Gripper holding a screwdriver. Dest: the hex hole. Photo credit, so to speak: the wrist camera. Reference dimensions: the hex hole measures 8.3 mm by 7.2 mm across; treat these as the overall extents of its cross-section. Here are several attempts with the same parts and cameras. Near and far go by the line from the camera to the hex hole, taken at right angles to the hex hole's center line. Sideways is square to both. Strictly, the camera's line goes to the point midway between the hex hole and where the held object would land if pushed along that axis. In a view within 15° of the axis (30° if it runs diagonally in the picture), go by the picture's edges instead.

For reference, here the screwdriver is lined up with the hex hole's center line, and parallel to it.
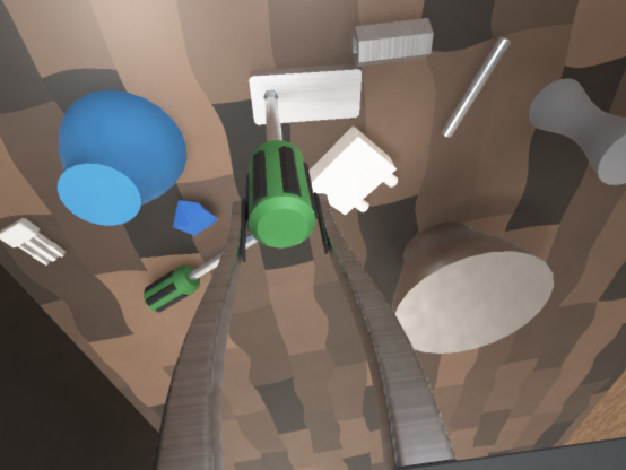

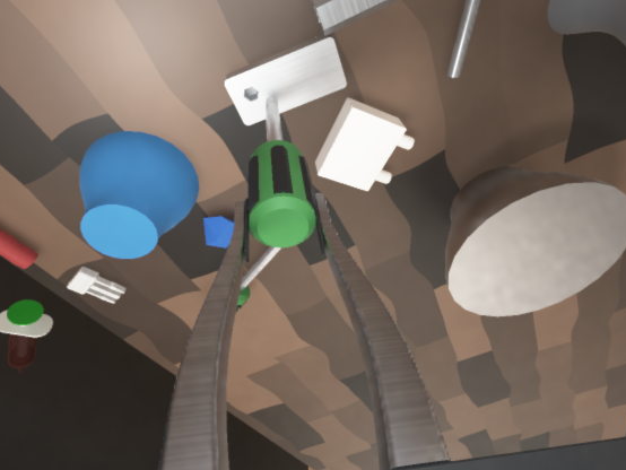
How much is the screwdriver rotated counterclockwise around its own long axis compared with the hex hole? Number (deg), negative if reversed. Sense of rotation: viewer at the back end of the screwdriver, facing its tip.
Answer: -1
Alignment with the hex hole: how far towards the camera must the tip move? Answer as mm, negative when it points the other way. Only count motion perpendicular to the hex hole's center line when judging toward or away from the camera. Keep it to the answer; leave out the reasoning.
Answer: 2.5
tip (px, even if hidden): (271, 102)
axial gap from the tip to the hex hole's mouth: 5.4 mm

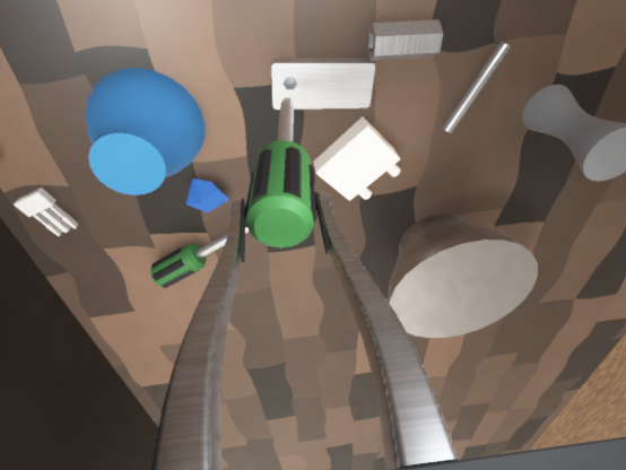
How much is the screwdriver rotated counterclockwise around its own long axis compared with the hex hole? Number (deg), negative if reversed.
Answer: 1
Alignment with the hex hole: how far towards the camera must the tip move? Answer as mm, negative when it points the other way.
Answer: 0.4
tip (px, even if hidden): (287, 103)
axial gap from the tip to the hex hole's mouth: 29.1 mm

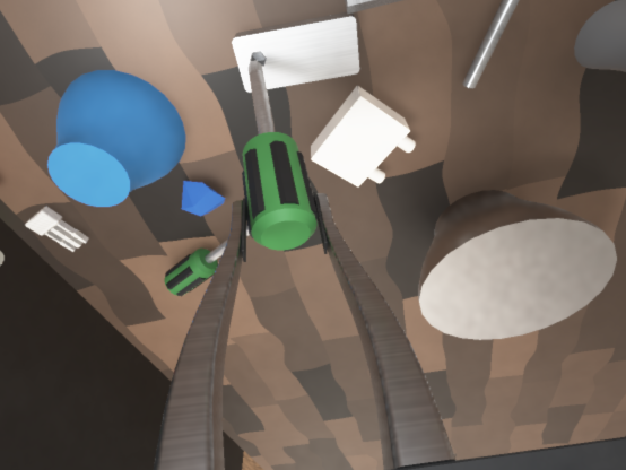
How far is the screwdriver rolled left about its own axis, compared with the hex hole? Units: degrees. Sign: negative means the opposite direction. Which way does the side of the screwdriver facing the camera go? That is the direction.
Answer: 0
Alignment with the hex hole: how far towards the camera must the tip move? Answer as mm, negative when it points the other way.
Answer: 1.8
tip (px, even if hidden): (254, 66)
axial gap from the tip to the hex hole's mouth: 6.4 mm

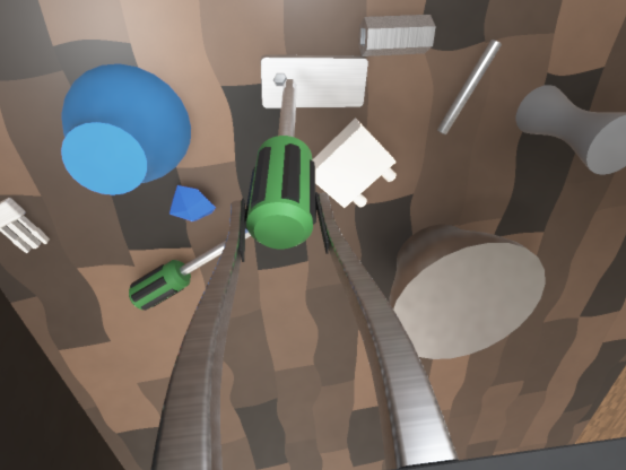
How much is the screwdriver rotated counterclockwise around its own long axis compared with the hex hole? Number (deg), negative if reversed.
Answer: 4
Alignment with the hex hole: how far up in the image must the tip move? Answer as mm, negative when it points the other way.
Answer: -2.7
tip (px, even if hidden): (290, 84)
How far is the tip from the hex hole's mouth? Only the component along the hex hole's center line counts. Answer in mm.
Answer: Hard to tell from nearly end-on: probably 10 to 36 mm. A side view would settle it.

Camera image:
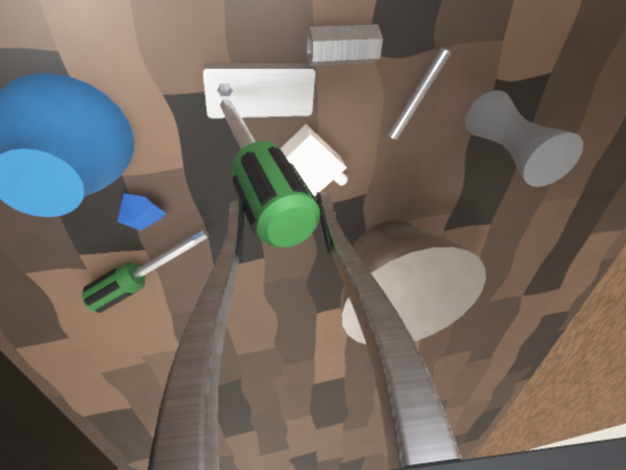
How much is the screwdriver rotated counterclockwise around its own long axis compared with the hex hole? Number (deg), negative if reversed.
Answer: -2
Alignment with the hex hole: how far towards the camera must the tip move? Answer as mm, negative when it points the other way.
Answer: 1.9
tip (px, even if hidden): (226, 104)
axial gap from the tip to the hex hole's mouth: 16.2 mm

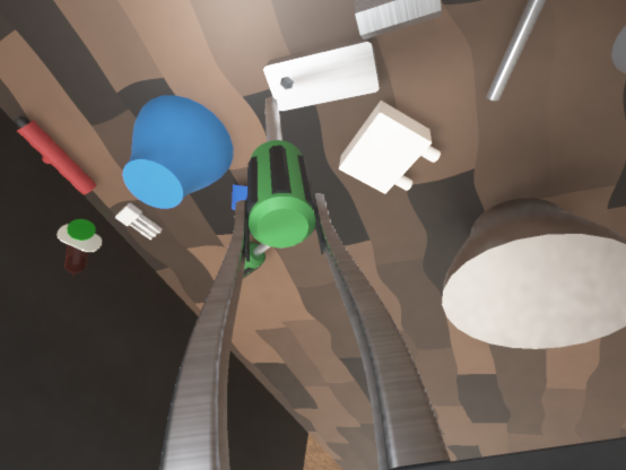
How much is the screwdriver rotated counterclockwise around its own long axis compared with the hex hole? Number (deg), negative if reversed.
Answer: 4
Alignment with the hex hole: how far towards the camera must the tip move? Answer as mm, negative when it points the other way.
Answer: 3.6
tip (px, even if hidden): (271, 102)
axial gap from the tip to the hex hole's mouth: 23.5 mm

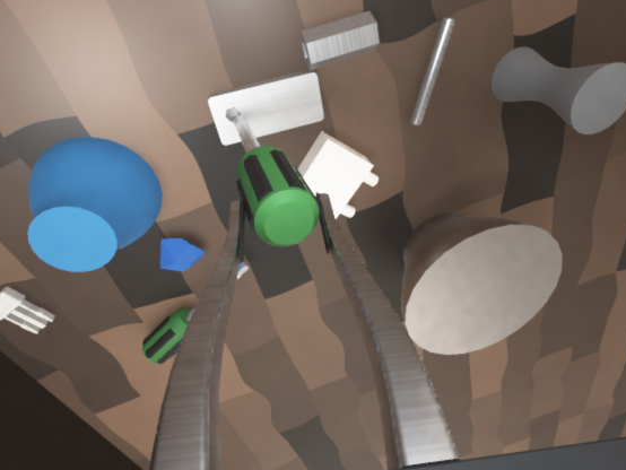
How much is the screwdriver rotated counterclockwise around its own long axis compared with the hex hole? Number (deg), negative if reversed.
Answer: -12
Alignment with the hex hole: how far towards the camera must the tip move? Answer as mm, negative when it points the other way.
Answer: 2.3
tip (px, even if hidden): (239, 121)
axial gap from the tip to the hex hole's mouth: 6.6 mm
